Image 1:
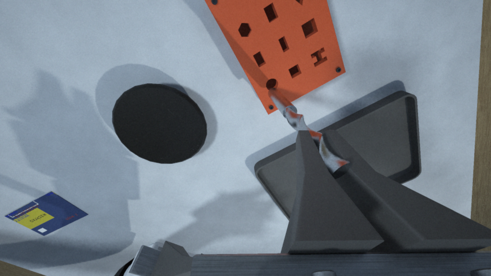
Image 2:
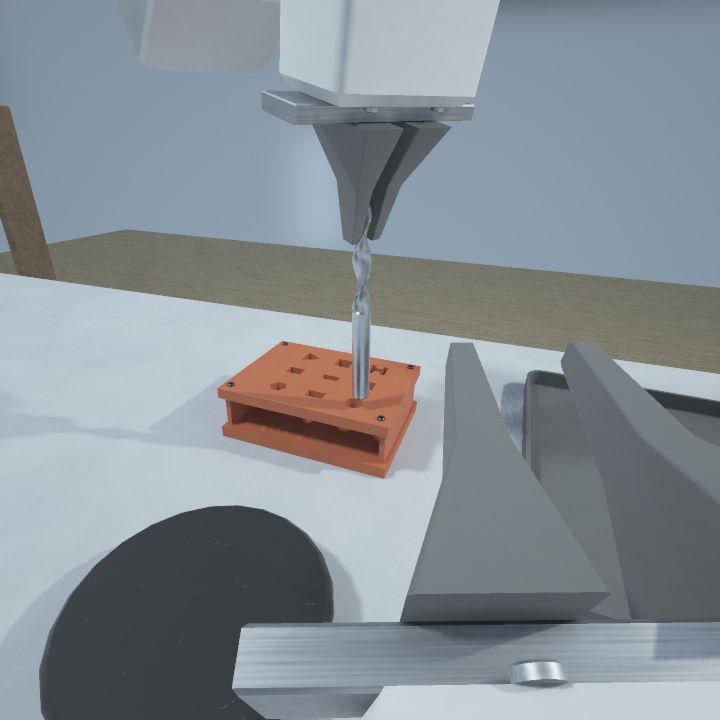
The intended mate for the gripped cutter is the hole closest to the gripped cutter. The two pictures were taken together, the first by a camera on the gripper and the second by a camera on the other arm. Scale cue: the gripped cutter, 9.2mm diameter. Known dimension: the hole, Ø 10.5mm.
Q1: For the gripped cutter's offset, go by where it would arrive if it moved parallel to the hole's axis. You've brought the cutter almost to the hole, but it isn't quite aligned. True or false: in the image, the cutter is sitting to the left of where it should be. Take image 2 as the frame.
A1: False
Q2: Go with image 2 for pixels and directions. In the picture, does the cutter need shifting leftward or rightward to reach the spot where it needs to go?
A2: It needs shifting leftward.
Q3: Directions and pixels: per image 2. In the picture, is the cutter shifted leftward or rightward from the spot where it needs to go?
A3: It's shifted rightward.
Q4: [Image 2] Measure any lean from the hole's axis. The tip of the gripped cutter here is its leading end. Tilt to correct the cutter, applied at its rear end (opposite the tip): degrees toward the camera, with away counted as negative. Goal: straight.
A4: 2°
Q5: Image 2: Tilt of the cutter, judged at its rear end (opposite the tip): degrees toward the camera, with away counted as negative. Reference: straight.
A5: -2°
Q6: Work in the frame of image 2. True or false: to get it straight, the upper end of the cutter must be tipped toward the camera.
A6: True
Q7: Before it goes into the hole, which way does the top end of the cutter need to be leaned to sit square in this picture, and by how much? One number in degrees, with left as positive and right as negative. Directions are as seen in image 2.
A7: -2°
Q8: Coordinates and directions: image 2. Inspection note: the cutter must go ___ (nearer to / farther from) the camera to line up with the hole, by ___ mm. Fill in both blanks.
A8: Farther from, 3.9 mm
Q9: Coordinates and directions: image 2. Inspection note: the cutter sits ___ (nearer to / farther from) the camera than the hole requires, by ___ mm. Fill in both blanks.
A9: Nearer to, 3.9 mm
